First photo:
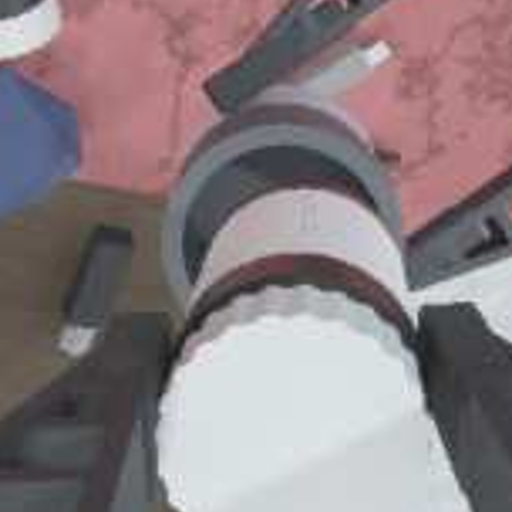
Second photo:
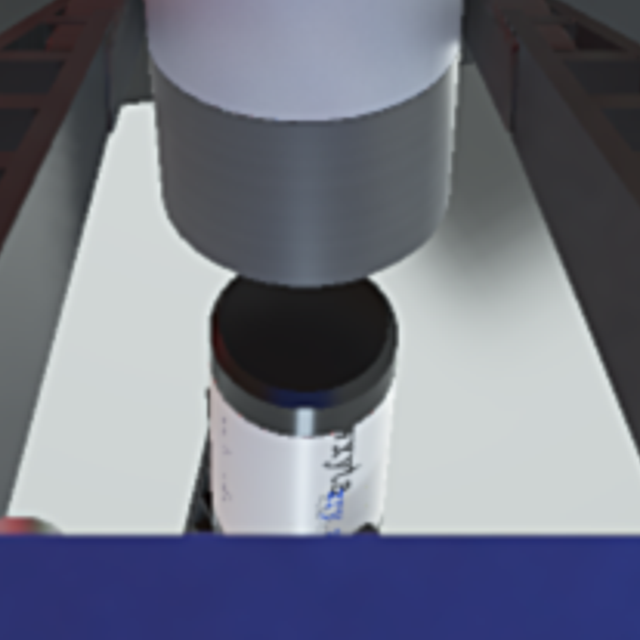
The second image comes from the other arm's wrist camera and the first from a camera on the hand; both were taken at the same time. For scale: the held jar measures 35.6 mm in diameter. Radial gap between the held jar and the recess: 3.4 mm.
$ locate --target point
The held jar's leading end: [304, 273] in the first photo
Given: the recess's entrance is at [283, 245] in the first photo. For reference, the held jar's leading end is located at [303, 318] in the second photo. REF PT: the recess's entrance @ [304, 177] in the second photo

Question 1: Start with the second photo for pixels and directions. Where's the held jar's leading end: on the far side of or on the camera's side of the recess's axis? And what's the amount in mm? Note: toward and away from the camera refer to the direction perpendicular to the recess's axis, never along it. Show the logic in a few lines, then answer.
The second photo: leading end at [303, 318], recess at [304, 177]
The first photo: leading end at [304, 273], recess at [283, 245]
Let g be the gap along the axis, d the offset away from the second photo's camera, and s the offset to the right in the second photo
s ≈ -0.4 mm
In the second photo it looks 25.5 mm out along the axis: 0.76 g - 0.65 d = 25.5
In the first photo it looks 3.4 mm across the axis (right is positive): -0.86 d + 0.51 s = 3.4
Solving: g = 30.0 mm, d = -4.2 mm
Final answer: camera's side, 4.2 mm

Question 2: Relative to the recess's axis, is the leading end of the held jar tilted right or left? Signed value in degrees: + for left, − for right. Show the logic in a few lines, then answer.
Leading end at [303, 318]
50 mm back along its center line: [298, 484]
If it were straight, that would be at [305, 494]
The difference has a component of 7.0 px left
At about 4.82 px/mm, that's 7.0 / 4.82 = 1.5 mm
Its tail end leans asin(1.5 / 50) = 2° that way, so its leading end points right
Final answer: -2

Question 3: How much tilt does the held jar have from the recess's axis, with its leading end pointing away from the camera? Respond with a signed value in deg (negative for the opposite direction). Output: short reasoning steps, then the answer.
Leading end at [303, 318]
50 mm back along its center line: [298, 484]
If it were straight, that would be at [305, 494]
The difference has a component of 9.3 px away from the camera
At about 4.46 px/mm, that's 9.3 / 4.46 = 2.1 mm
Its tail end leans asin(2.1 / 50) = 2° that way, so its leading end points towards the camera
Final answer: -2

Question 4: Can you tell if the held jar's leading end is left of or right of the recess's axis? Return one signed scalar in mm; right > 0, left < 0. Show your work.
Leading end at [303, 318], recess at [304, 177]
Gap along the axis ≈ 29.9 mm
Pushed straight in, it lands at [302, 193]
Its miss has a component of 2.1 px left
Scale that way ≈ 5.72 px/mm
Offset = 2.1 / 5.72 = 0.4 mm
Final answer: -0.4
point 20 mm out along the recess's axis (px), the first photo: [285, 272]
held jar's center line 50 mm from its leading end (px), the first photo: [298, 372]
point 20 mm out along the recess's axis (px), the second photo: [305, 262]
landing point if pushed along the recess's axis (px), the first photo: [299, 233]
